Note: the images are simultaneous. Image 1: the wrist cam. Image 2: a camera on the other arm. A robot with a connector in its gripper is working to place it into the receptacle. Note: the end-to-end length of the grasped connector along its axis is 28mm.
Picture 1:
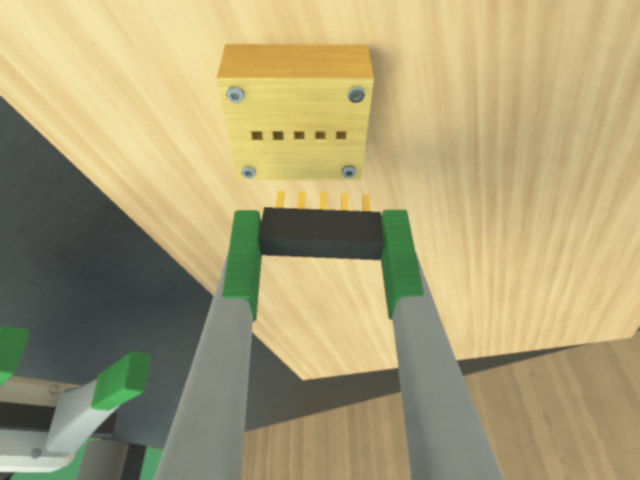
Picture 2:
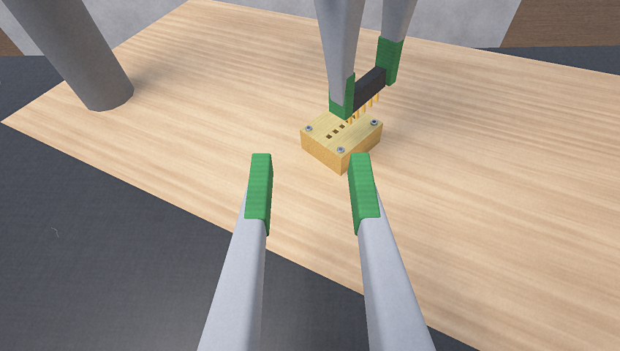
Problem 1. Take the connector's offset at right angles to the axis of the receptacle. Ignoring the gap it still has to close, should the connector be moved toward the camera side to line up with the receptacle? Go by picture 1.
Yes
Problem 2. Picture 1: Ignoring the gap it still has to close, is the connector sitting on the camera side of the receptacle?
No
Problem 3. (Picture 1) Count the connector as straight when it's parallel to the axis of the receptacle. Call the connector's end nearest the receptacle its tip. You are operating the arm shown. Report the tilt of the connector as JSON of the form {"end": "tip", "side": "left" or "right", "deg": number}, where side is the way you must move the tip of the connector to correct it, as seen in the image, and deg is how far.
{"end": "tip", "side": "left", "deg": 4}
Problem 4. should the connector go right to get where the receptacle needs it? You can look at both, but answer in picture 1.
no
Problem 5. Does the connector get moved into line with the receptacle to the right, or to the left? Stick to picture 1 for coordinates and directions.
left
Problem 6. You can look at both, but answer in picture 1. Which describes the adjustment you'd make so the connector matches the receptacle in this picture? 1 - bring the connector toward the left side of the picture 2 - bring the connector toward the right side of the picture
1
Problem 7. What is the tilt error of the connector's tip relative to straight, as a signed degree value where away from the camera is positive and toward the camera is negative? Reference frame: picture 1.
+4°
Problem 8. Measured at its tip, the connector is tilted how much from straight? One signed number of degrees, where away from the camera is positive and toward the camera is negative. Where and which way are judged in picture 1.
+4°
